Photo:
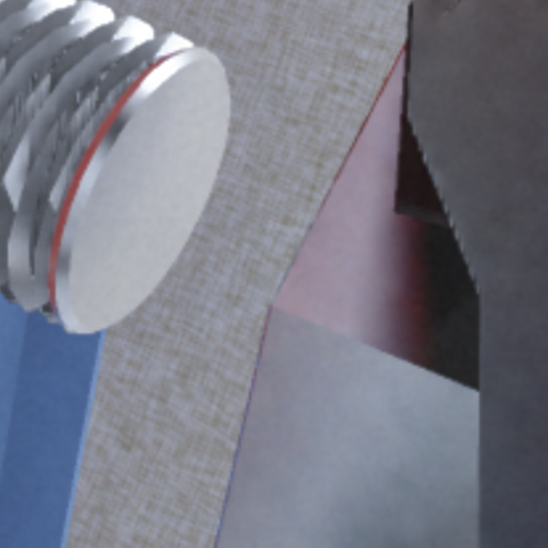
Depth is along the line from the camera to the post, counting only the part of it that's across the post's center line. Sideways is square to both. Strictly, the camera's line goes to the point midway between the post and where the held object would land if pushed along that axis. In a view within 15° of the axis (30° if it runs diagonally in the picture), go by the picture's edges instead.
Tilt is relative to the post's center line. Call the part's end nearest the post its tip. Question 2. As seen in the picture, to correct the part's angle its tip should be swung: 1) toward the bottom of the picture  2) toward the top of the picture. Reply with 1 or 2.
2

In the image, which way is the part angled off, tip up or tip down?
Tip down

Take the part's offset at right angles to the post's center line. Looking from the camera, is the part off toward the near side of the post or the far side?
Far side

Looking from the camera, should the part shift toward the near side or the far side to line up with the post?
Near side

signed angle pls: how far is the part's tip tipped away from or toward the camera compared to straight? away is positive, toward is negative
-3.3°

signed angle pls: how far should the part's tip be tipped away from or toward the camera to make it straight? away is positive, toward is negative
+3.3°

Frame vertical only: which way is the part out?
Toward the bottom

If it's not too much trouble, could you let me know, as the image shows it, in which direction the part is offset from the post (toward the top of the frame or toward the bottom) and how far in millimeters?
Toward the bottom of the frame, 1 mm
